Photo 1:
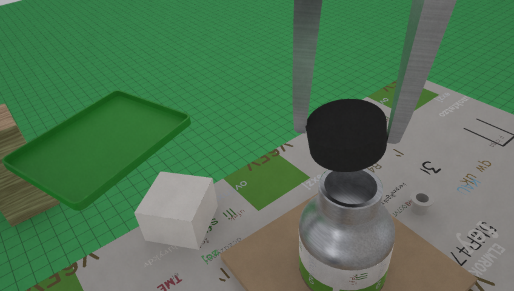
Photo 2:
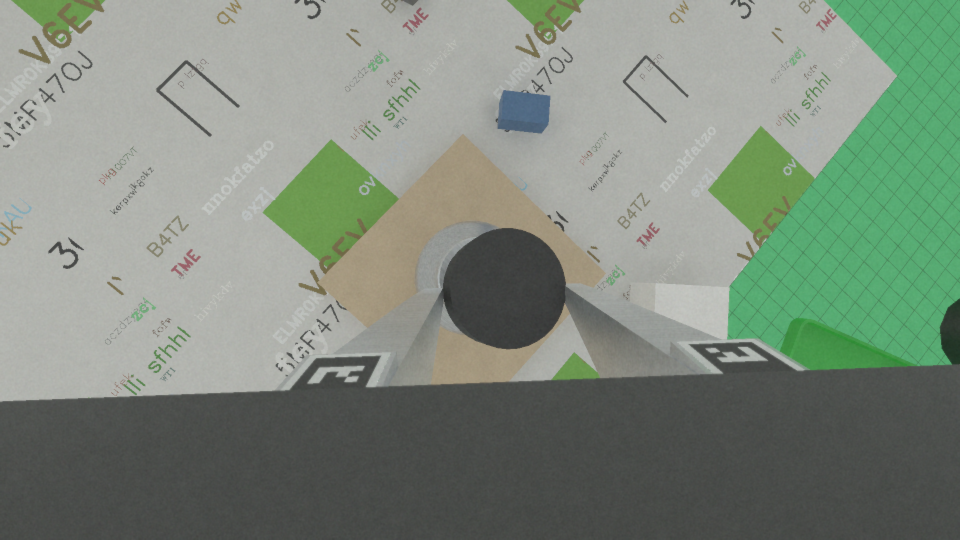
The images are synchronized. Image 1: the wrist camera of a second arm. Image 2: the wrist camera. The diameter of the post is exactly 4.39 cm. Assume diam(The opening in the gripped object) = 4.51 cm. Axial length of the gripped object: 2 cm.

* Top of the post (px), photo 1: [350, 184]
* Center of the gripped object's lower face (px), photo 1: [347, 145]
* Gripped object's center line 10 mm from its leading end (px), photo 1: [346, 133]
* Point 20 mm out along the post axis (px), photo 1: [352, 163]
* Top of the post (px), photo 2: [480, 278]
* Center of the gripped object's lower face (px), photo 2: [497, 289]
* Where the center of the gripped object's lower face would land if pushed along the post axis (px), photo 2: [488, 287]
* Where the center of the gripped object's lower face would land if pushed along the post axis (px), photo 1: [344, 179]
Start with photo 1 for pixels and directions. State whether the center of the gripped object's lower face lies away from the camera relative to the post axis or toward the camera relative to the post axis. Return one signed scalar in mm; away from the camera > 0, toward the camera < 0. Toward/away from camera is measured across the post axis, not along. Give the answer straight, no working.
+4.6
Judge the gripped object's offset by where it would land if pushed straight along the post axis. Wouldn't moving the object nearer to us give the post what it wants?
Yes
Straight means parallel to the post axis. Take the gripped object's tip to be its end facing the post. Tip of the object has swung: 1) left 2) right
2
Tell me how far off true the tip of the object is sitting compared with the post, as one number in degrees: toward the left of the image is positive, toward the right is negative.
-7°
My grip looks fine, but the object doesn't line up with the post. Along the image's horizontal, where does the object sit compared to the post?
To the left of it.
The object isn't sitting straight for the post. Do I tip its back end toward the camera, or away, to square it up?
Away
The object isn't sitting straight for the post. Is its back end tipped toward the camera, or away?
Toward
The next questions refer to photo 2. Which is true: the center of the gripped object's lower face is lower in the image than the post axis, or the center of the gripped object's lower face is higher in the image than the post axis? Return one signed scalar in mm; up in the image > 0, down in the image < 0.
-4.9
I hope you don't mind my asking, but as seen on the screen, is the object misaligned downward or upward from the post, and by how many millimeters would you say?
Downward, 4.9 mm
